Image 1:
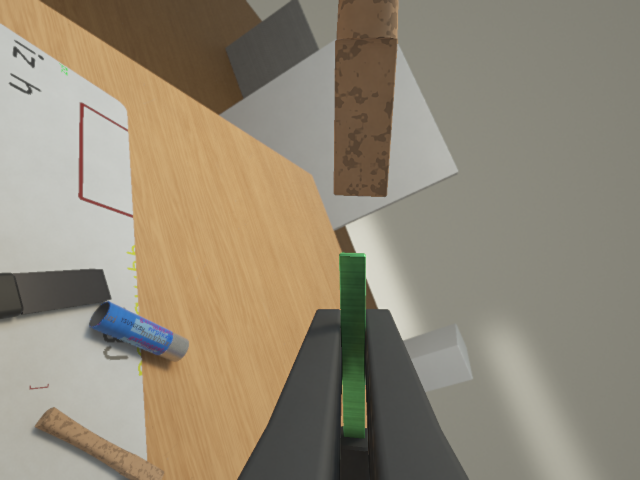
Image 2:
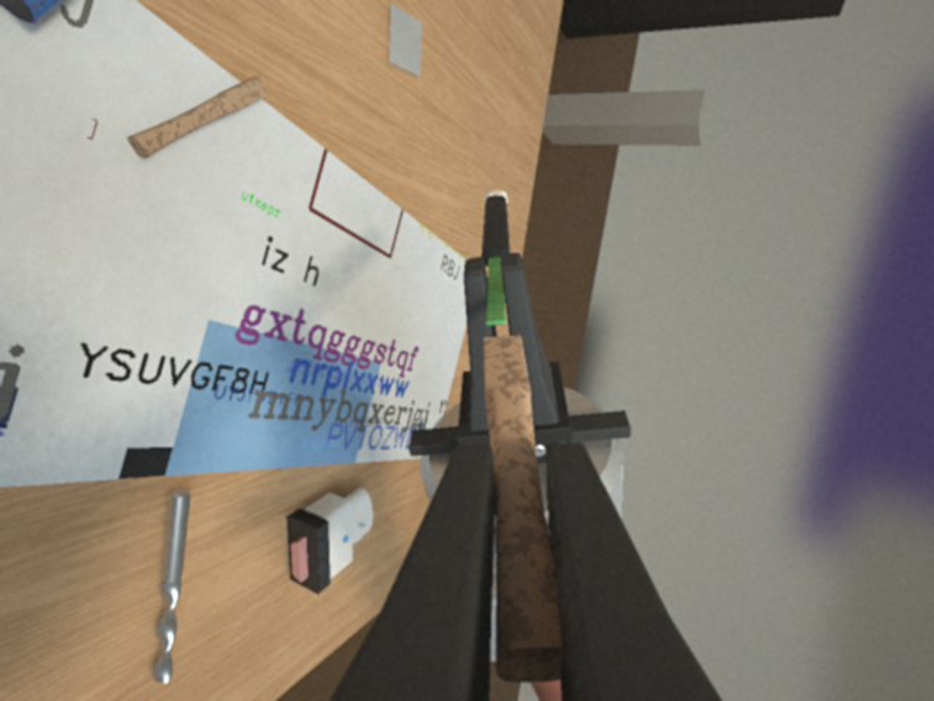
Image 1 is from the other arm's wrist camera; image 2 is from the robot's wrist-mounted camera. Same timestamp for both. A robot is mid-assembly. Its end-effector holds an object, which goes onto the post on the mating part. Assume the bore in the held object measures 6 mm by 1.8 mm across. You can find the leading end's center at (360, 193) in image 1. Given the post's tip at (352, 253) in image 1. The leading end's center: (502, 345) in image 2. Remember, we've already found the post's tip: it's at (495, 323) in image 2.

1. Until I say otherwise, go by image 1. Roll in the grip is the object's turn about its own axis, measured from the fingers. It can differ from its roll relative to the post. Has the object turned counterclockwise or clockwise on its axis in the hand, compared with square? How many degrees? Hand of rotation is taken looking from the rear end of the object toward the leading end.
0.0°
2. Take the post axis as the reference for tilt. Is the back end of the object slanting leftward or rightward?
It slants rightward.
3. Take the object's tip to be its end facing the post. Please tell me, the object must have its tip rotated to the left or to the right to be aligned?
To the right.
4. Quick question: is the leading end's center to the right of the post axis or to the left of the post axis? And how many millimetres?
1.7 mm right
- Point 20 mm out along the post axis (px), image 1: (351, 153)
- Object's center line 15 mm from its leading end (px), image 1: (364, 108)
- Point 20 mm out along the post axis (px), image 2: (495, 360)
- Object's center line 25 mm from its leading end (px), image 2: (508, 402)
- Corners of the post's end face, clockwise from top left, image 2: (485, 321), (505, 320), (505, 325), (486, 326)
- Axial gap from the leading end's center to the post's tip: 12.5 mm
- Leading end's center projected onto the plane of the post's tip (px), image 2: (501, 323)
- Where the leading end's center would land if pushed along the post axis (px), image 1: (360, 253)
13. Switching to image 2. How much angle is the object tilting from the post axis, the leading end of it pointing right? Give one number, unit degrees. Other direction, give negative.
-2.3
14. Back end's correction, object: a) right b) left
b
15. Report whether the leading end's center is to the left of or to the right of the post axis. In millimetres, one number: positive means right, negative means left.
1.7
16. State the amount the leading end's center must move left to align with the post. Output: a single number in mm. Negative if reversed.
1.7
